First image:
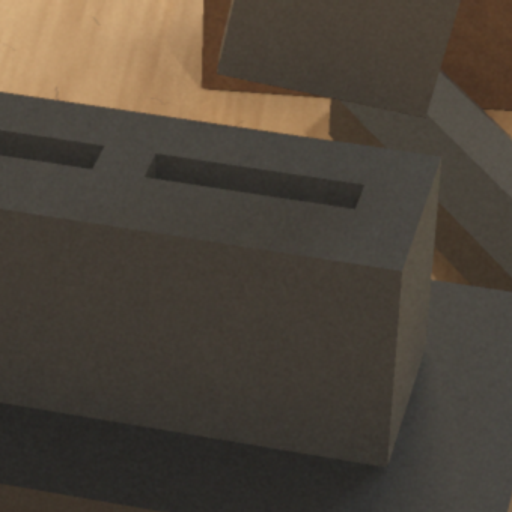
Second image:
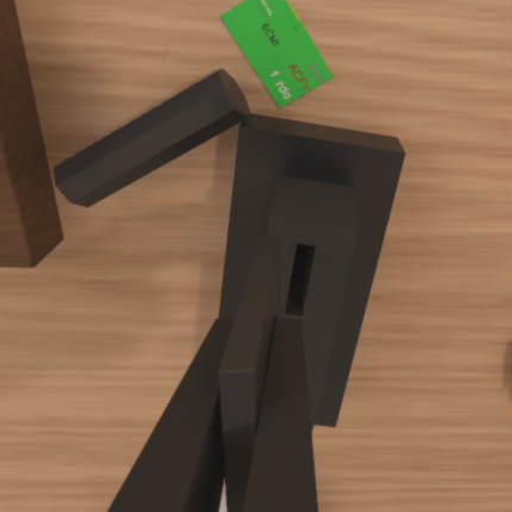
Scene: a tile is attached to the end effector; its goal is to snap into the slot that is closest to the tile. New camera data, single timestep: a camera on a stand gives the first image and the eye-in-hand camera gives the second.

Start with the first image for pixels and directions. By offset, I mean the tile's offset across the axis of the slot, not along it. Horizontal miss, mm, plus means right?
7.5 mm

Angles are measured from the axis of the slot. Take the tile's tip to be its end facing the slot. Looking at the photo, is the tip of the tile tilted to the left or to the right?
To the left.

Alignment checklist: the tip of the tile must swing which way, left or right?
right

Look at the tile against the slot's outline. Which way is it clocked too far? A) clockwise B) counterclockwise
B

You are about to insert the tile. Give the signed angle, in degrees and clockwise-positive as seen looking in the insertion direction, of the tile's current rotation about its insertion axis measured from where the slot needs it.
-10°

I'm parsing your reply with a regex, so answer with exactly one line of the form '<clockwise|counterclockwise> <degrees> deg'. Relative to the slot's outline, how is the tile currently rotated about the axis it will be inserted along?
counterclockwise 10 deg

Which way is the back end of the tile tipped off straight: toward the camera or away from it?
The back end is tipped toward the camera.

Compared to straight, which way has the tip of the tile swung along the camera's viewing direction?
Away from the camera

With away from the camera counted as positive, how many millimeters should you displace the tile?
-7.0 mm

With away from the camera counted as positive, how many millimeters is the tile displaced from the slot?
7.0 mm
